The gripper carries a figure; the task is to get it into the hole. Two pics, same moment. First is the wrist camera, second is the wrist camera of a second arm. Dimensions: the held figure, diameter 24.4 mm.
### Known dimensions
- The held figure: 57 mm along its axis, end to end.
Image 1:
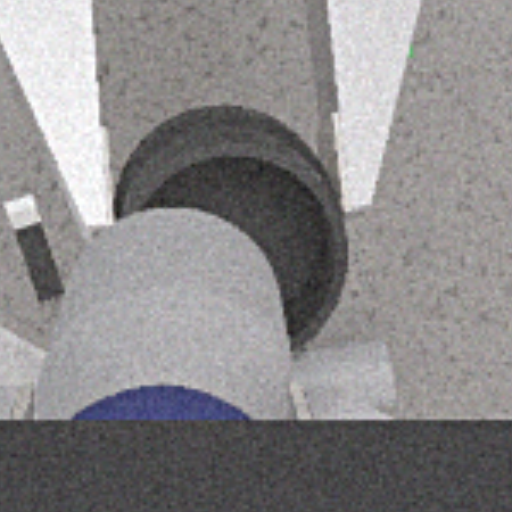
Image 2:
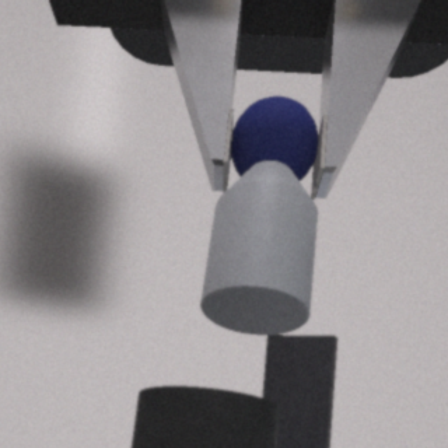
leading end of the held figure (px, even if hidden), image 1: (172, 310)
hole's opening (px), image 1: (232, 257)
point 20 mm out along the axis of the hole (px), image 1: (243, 301)
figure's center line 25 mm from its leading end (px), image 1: (167, 408)
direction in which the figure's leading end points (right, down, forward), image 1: [0.02, -0.22, 0.97]
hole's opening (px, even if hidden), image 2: (208, 402)
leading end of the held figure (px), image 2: (254, 314)
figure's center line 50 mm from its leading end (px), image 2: (275, 134)
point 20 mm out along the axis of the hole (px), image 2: (217, 314)
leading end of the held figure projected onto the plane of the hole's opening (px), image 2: (245, 406)
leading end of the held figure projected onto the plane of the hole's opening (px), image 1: (170, 263)
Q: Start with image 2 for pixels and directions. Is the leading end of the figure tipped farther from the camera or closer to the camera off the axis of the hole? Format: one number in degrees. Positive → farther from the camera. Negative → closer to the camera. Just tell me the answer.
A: -4
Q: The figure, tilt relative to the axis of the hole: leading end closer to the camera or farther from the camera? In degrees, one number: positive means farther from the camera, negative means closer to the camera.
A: -4
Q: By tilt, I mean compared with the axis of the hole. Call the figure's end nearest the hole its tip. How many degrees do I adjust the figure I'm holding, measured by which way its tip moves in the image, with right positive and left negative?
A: 2°
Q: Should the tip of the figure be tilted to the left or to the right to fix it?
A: The tip should be tilted to the right.
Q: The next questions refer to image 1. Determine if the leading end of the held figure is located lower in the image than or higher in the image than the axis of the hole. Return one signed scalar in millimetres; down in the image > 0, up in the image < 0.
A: +0.8
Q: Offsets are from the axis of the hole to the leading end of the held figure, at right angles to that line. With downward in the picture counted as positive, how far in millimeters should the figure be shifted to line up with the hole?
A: -0.8 mm
